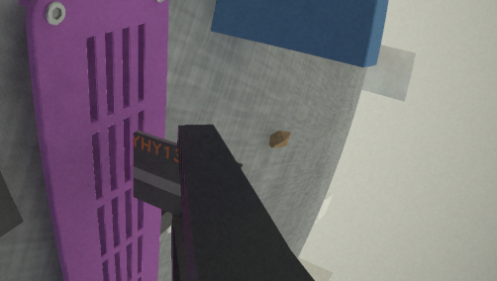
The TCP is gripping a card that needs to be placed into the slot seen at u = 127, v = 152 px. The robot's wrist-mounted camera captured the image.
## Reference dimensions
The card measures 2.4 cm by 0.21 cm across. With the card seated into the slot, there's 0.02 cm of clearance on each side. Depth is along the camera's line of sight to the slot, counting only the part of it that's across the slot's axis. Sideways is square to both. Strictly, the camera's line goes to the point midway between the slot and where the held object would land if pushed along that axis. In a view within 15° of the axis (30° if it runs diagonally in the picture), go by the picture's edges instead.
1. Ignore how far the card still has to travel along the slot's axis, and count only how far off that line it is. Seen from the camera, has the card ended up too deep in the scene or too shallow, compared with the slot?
Too shallow
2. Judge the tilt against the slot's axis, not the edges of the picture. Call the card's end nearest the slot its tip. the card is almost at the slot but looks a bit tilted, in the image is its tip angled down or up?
its tip is angled down.
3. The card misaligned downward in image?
Yes
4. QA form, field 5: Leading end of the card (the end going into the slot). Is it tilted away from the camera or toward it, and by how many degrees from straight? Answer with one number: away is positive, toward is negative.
-7°
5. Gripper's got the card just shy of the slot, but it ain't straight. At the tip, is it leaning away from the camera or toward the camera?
Toward
